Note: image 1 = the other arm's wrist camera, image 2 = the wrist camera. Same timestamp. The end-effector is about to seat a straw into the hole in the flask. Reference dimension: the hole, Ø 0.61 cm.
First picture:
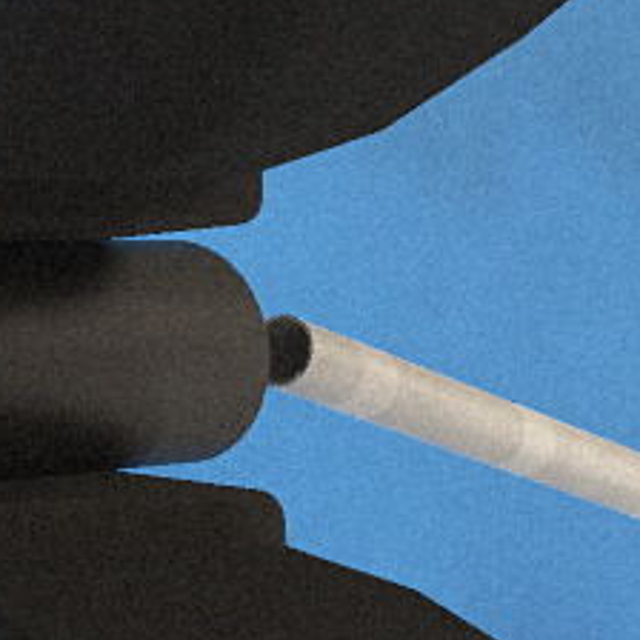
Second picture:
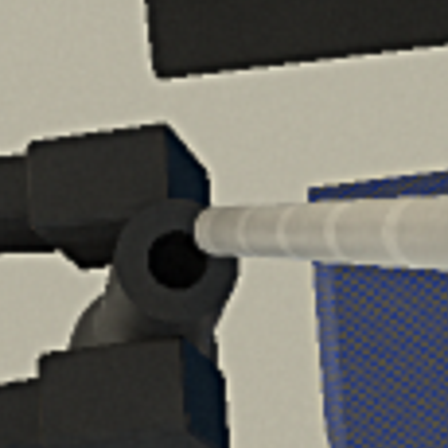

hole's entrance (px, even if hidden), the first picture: (177, 350)
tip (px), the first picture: (279, 350)
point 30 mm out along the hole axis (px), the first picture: (496, 335)
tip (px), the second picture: (217, 230)
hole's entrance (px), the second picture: (177, 260)
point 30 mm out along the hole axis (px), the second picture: (208, 175)
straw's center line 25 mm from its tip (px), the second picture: (266, 231)
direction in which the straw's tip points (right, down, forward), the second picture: [-0.21, 0.12, 0.97]
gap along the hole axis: 12.1 mm
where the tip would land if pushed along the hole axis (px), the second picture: (204, 262)
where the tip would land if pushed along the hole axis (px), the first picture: (141, 358)
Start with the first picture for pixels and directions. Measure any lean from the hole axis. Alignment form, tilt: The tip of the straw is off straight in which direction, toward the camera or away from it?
The tip is off straight by 3° toward the camera.
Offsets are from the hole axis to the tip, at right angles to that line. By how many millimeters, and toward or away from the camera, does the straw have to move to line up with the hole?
2.7 mm toward the camera.
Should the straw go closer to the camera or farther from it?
Closer
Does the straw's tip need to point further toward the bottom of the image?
Yes
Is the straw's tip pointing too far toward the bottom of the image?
No
